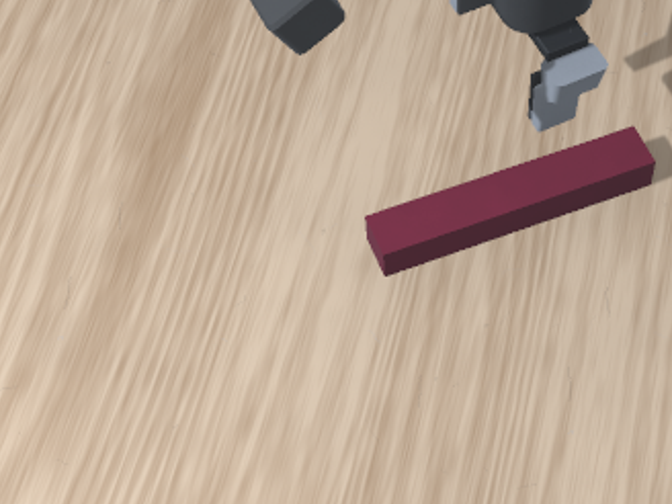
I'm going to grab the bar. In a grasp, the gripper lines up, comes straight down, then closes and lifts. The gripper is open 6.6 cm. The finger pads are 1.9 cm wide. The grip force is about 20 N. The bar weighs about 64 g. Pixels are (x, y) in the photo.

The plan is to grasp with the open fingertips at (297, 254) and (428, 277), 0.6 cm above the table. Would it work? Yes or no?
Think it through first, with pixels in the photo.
Way in: clear.
The fingers overlap it by 1.4 cm from their tips.
They only catch its edge, so the first finger pushes it aside.
Answer: No
